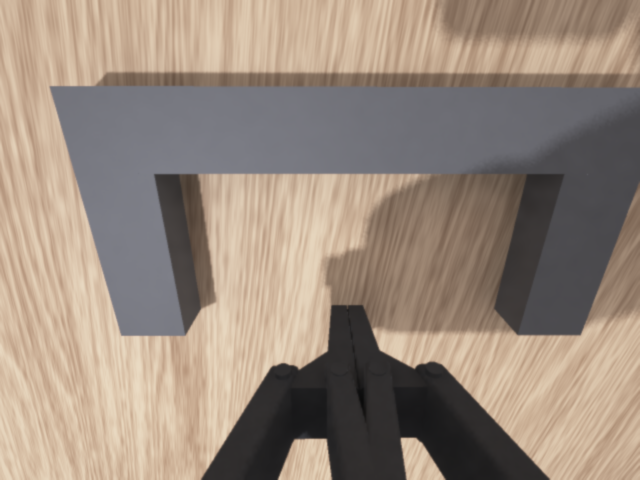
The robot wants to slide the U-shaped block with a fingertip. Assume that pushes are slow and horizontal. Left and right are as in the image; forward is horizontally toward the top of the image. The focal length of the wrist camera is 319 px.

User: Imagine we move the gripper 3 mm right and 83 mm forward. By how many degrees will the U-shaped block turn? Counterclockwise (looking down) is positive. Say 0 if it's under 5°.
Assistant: 0

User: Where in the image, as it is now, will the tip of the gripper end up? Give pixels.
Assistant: [366, 84]

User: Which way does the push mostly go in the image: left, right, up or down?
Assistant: up
